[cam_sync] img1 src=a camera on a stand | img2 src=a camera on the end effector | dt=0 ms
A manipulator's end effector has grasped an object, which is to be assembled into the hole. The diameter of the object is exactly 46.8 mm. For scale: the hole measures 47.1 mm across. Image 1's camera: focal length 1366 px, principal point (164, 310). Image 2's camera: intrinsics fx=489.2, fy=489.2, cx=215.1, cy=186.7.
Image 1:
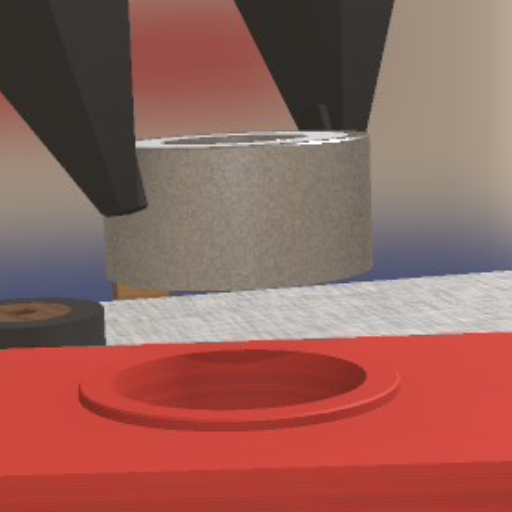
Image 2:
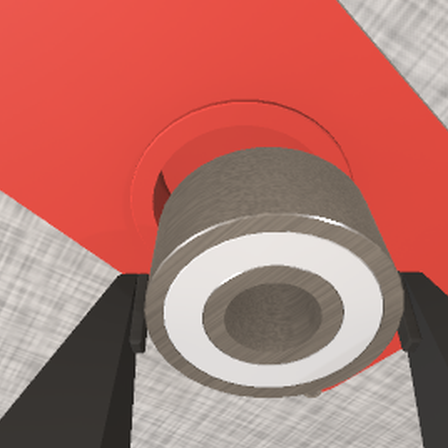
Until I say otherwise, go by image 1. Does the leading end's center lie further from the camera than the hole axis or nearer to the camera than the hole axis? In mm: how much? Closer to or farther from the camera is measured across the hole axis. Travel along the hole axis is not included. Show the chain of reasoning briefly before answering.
Image 1: leading end at (238, 268), hole at (237, 377)
Image 2: leading end at (263, 241), hole at (242, 207)
Let g be the gap along the axis, d the offset away from image 1's camera, and s the offset to the right in image 1
s ≈ 0.9 mm
In image 1 it looks 19.0 mm out along the axis: 0.97 g + 0.23 d = 19.0
In image 2 it looks 4.3 mm across the axis (right is positive): -0.76 d - 0.65 s = 4.3
Solving: g = 21.1 mm, d = -6.4 mm
Final answer: Nearer, 6.4 mm
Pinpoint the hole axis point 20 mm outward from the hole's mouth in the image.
(233, 269)
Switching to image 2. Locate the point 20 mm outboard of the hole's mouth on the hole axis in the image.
(245, 256)
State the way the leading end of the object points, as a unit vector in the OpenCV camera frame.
[0.01, -0.53, 0.85]
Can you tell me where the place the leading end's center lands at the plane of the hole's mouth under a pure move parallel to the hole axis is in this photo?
(257, 190)
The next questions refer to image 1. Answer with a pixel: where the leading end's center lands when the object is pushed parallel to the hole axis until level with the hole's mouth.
(242, 385)
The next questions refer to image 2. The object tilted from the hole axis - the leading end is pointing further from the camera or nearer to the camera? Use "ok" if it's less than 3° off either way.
ok
